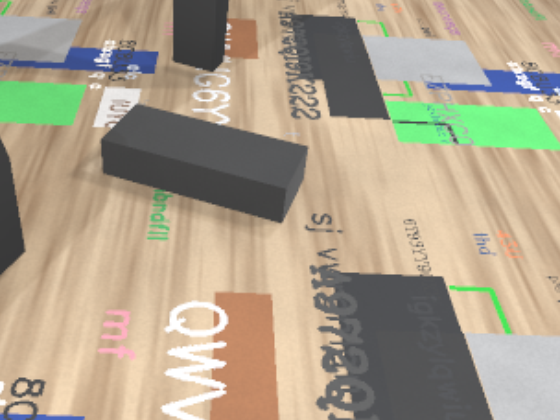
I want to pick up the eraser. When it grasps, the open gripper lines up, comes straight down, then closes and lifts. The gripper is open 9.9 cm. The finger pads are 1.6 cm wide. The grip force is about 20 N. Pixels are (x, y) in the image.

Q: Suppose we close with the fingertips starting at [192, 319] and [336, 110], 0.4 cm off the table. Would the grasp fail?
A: No.
